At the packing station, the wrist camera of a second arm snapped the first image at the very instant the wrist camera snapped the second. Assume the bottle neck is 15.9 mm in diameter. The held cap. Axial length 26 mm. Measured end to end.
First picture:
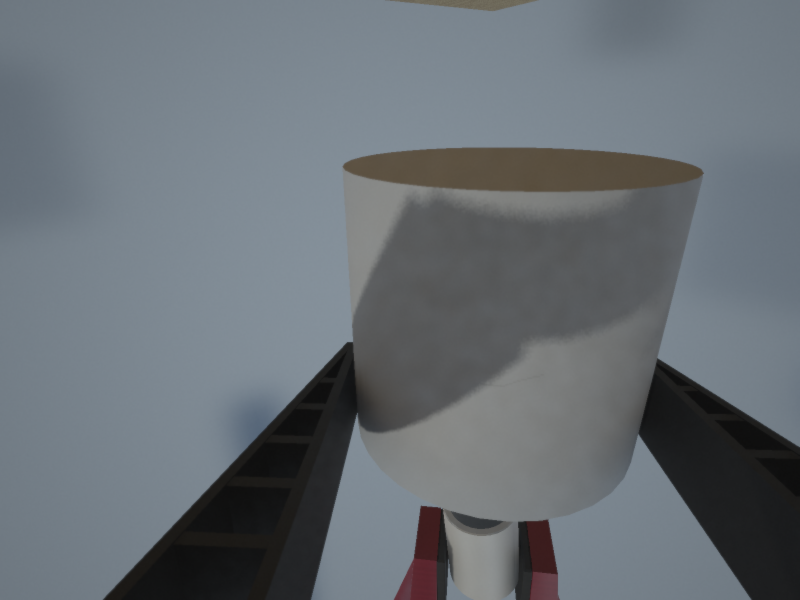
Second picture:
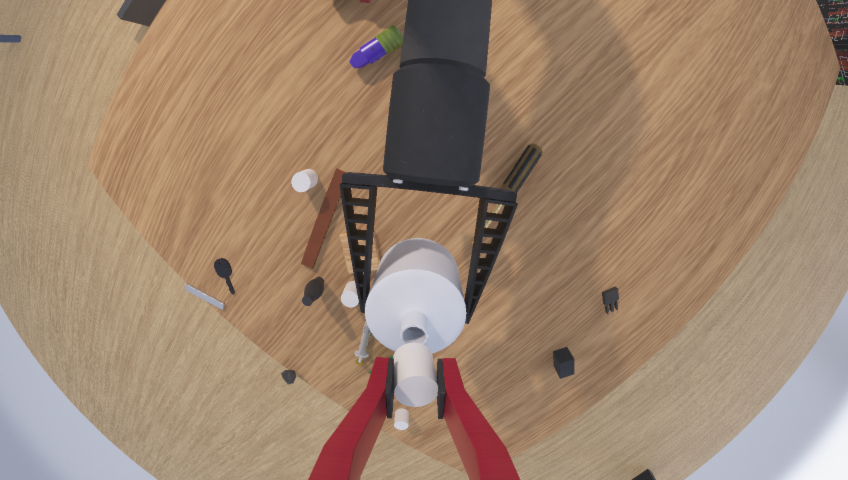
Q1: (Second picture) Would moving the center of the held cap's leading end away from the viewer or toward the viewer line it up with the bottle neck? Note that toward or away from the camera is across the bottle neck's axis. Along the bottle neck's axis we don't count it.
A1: toward
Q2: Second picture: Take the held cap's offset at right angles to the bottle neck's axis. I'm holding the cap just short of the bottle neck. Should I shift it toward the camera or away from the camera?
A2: I should shift it toward the camera.
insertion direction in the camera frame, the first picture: [-0.01, -0.92, -0.40]
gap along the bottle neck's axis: 13.6 mm
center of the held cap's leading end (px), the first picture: [479, 503]
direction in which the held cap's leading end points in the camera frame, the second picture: [-0.08, -0.33, 0.94]
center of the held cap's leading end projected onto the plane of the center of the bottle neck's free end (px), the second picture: [413, 343]
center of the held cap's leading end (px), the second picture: [412, 357]
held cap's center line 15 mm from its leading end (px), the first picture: [482, 541]
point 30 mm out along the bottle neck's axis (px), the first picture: [476, 558]
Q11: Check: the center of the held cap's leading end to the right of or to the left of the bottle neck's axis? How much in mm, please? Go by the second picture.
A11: right, 0.3 mm
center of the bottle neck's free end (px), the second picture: [413, 336]
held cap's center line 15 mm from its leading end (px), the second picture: [414, 376]
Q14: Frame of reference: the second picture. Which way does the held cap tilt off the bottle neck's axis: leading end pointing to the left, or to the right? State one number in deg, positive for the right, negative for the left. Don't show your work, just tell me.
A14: -6.2
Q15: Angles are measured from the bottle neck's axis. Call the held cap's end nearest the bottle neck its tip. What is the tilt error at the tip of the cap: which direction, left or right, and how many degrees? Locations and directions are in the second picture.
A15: Left, 6.2°
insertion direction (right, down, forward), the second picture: [0.03, -0.33, 0.94]
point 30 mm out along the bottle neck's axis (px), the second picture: [411, 371]
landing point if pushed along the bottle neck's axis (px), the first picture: [482, 466]
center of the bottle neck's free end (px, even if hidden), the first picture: [482, 479]
